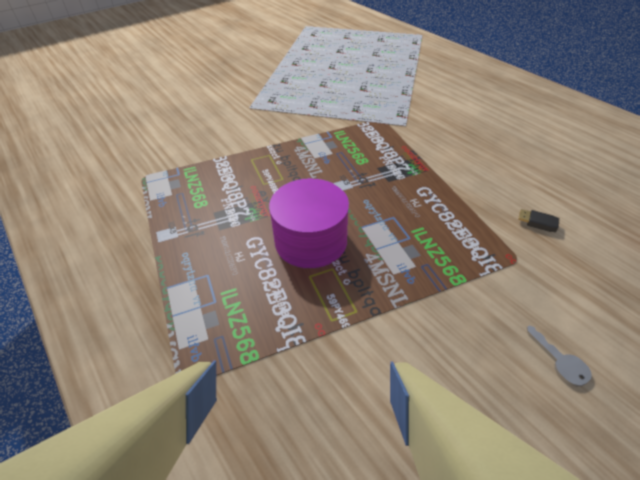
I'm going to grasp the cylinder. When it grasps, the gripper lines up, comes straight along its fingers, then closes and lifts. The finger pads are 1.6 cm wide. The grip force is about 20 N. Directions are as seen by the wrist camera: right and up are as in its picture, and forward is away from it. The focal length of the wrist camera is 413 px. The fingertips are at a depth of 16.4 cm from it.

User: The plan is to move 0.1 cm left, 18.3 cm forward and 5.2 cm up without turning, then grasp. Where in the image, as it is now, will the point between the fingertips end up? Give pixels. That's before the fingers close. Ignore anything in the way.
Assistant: [310, 244]

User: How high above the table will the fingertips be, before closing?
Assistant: 2.9 cm

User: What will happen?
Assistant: A finger catches its edge, and pushes it aside.
